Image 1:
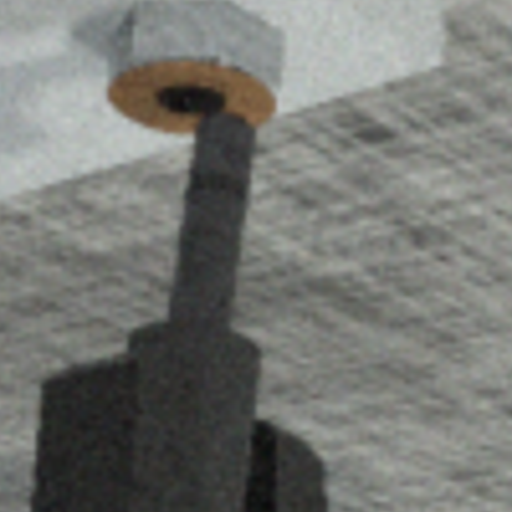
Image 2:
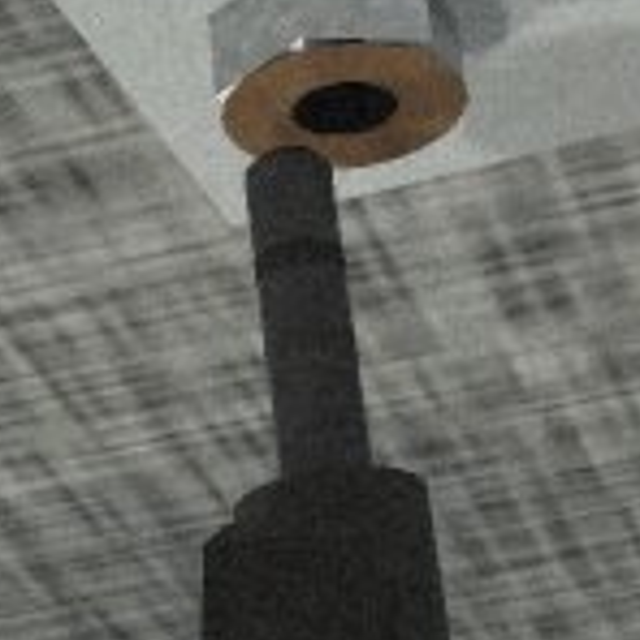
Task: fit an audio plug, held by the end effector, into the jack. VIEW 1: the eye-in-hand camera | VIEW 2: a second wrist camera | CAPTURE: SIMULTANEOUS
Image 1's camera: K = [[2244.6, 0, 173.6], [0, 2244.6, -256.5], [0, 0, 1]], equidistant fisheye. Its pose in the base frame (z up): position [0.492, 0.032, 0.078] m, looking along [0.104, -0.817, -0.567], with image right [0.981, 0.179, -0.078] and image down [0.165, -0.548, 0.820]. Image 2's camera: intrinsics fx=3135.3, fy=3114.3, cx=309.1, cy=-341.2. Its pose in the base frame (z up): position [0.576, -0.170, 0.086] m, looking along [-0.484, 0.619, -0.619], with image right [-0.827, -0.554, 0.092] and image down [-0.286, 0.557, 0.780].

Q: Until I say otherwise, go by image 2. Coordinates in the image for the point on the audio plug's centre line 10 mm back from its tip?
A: [317, 398]
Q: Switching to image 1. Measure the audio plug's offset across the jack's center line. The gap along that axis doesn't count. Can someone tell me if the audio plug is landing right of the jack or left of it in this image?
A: It's landing right of it.
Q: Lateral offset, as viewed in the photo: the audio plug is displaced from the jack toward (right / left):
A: Right
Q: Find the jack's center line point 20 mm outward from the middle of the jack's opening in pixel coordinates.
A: [164, 430]
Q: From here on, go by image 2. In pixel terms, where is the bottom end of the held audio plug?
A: [285, 159]
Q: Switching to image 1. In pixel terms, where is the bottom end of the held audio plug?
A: [227, 122]
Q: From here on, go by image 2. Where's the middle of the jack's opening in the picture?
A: [344, 108]
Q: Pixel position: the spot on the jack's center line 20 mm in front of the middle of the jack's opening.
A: [399, 589]
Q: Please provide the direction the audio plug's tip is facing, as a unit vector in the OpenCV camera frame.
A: [-0.12, -0.82, 0.56]
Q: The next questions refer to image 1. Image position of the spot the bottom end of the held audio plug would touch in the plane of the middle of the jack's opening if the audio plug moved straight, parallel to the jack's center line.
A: [229, 92]
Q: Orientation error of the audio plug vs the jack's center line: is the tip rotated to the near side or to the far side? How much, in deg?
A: 3.1° to the far side
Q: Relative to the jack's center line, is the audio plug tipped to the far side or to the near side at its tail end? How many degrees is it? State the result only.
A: 3.1° to the near side
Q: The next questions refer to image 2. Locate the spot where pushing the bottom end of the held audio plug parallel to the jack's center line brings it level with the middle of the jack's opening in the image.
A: [281, 118]
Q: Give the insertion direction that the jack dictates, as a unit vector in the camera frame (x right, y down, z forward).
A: [-0.09, -0.78, 0.62]
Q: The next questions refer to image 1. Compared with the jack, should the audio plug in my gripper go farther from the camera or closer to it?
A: It should go farther from the camera.
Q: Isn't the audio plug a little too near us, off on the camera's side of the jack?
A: Yes
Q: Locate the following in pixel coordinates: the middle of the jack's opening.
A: [192, 100]
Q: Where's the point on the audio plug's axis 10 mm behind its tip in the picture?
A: [204, 281]
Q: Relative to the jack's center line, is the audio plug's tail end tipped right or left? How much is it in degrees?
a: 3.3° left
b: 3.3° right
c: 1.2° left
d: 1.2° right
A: a
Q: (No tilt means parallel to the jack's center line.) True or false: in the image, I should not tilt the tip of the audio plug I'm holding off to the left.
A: False
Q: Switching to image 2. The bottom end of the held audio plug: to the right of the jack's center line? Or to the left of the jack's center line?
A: left
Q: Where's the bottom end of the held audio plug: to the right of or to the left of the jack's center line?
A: left
